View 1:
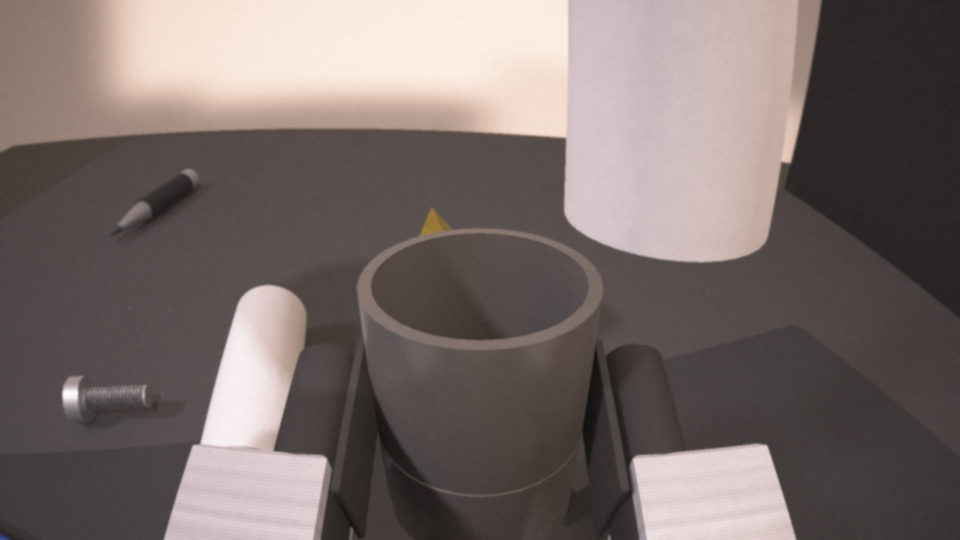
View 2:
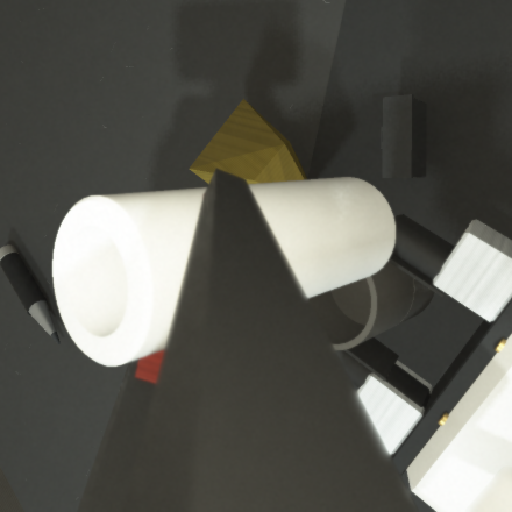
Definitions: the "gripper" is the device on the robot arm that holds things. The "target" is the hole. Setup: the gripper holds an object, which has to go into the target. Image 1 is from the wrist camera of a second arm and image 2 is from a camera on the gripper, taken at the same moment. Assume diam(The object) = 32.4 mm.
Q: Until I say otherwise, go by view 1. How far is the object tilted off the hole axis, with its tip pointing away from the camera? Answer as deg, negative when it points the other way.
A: 0
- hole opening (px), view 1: (480, 277)

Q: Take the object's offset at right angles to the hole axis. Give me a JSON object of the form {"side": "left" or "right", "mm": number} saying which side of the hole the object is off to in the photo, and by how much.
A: {"side": "right", "mm": 28.2}

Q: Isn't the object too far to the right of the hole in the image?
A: Yes
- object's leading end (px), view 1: (666, 214)
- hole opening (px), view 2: (327, 294)
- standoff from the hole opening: 10.2 mm
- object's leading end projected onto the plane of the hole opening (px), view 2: (364, 225)
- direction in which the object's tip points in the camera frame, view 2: [0.66, -0.02, 0.75]

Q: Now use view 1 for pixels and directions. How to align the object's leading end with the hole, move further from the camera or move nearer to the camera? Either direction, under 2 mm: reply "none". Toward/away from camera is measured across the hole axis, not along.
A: nearer

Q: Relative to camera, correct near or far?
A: Near
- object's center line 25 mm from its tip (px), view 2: (302, 237)

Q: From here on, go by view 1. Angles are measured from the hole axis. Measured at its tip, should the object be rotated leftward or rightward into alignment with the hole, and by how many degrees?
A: Leftward, 2°
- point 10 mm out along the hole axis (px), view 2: (311, 300)
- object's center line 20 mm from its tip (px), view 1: (678, 86)
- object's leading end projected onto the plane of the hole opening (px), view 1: (657, 272)
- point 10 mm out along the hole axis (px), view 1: (480, 217)
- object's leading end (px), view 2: (348, 227)

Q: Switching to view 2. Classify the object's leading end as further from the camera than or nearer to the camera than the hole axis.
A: nearer

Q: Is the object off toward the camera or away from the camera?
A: toward the camera
